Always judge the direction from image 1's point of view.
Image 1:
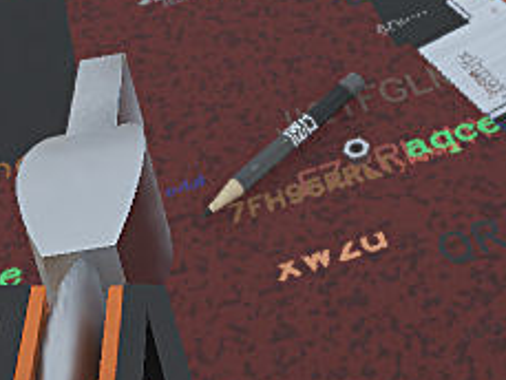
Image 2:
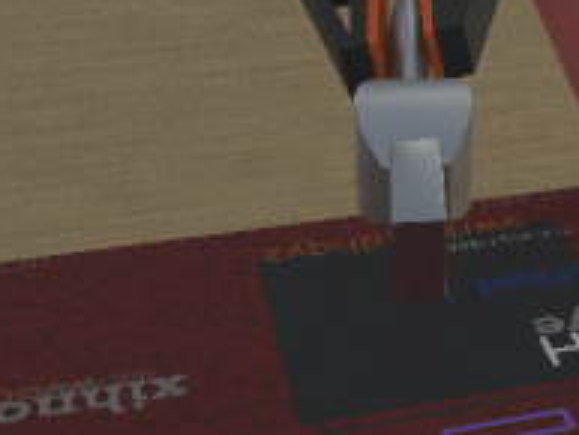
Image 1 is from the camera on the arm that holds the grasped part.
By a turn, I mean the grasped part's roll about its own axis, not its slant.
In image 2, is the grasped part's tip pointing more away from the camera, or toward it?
Toward
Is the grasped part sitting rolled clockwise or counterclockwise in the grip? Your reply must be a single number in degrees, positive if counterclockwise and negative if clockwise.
12
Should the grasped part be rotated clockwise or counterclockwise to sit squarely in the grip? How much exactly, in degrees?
12 deg clockwise
